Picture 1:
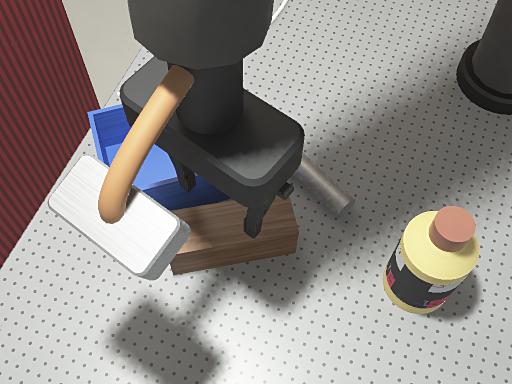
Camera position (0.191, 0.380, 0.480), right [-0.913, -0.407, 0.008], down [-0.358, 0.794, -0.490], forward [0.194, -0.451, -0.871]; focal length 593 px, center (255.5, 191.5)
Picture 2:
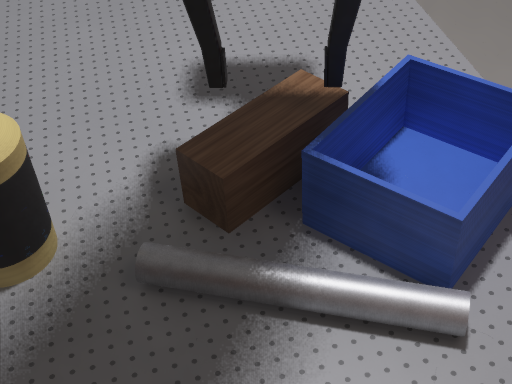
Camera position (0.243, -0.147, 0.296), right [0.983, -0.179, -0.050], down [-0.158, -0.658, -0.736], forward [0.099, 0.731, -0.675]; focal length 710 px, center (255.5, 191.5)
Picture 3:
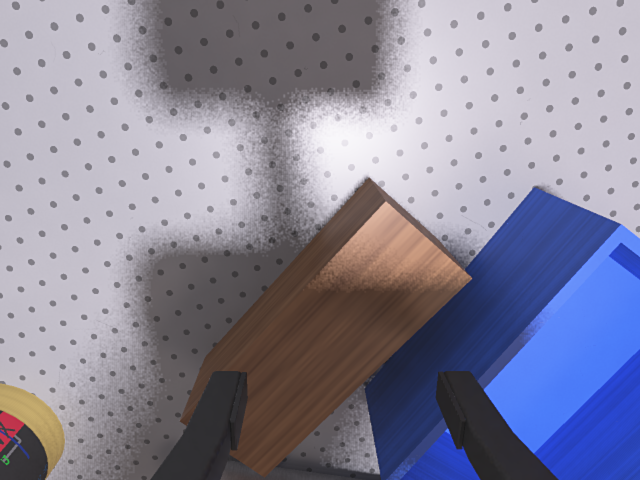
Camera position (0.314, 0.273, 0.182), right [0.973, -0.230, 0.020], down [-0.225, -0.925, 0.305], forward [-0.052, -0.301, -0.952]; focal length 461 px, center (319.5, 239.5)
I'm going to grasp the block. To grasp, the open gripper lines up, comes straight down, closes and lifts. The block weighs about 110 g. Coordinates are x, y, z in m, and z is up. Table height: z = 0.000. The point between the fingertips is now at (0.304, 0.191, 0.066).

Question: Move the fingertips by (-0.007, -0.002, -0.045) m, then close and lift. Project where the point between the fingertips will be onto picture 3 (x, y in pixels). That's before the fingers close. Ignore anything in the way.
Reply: (318, 323)

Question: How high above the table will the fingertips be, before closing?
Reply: 0.021 m

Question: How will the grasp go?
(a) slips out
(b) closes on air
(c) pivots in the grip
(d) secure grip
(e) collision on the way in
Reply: e

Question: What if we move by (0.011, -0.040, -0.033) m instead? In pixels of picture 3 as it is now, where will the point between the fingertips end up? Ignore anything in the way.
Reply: (386, 412)

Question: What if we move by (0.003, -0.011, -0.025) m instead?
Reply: (351, 365)

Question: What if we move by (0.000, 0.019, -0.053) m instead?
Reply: (322, 262)
